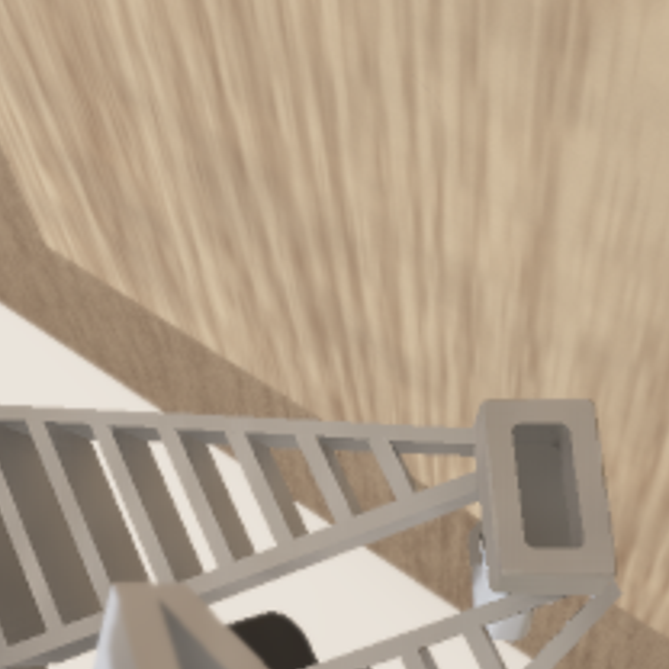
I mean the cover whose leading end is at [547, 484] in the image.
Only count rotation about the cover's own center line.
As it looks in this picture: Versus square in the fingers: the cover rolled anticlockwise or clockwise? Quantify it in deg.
Clockwise, 22°
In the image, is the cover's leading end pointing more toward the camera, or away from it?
Toward
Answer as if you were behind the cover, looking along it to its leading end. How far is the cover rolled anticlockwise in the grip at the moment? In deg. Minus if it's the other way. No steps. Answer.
22
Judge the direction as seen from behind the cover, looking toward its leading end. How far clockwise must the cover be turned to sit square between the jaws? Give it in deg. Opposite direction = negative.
22
